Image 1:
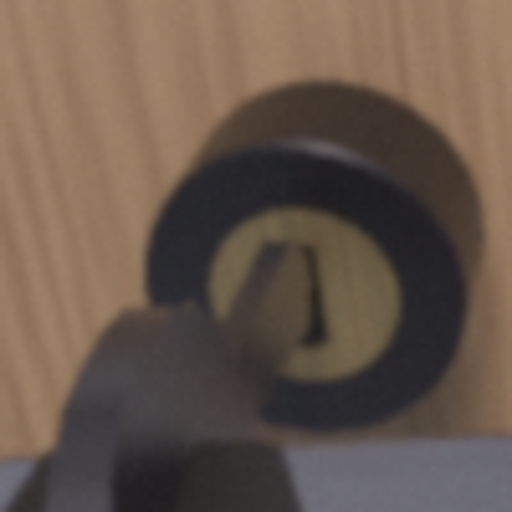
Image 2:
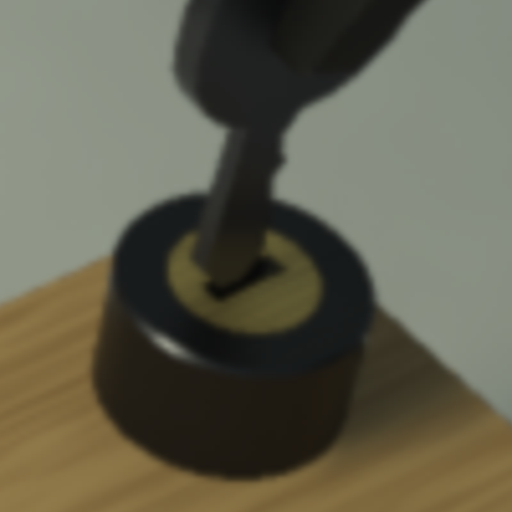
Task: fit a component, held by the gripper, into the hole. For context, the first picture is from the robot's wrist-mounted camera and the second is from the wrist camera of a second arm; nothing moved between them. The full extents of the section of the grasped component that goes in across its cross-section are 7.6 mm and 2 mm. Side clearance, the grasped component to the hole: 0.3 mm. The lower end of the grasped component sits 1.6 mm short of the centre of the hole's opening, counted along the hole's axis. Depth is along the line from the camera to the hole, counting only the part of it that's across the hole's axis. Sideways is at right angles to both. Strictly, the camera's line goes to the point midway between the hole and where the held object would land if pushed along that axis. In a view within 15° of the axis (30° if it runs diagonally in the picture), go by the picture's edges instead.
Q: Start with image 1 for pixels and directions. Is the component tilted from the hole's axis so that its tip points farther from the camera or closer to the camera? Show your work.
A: If it were straight, the component would be seen about 27° from end-on
It's seen about 30° from end-on
Its rear end leans 30 - 27 = 3° farther from the camera, so its tip points closer to the camera
Final answer: Closer
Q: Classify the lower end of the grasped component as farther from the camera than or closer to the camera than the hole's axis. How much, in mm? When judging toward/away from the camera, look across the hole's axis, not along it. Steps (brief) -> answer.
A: Image 1: tip at (294, 269), hole at (305, 296)
Image 2: tip at (222, 276), hole at (244, 278)
Let g be the gap along the axis, d the offset away from image 1's camera, and s the offset to the right in image 1
s ≈ -1.4 mm
In image 1 it looks -1.5 mm out along the axis: 0.46 g + 0.89 d + 0.01 s = -1.5
In image 2 it looks -0.3 mm out along the axis: 0.73 g + 0.22 d + 0.65 s = -0.3
Solving: g = 1.6 mm, d = -2.5 mm
Final answer: Closer, 2.5 mm
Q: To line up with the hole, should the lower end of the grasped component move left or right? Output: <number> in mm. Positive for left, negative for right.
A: -1.4
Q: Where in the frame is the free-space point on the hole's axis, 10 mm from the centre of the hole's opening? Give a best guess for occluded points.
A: (277, 358)
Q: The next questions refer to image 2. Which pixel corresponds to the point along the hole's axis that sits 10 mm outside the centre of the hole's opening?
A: (262, 197)
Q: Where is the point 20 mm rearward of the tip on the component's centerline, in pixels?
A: (273, 110)
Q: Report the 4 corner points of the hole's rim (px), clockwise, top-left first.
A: (199, 285), (269, 252), (288, 270), (218, 303)
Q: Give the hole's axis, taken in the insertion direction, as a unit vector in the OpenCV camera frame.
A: [-0.03, 0.75, 0.66]
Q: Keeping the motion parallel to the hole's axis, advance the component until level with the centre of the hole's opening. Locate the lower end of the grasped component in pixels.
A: (219, 289)
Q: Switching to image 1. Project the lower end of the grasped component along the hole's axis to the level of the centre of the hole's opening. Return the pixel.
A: (299, 260)
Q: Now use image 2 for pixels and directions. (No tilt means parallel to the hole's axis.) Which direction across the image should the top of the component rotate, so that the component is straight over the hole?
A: Left
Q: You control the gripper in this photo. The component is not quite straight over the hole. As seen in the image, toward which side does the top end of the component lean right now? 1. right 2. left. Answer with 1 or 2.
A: 1
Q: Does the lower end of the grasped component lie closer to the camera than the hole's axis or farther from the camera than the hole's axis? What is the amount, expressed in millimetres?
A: Closer, 2.2 mm
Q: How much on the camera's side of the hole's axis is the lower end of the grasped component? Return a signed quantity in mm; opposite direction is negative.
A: 2.2
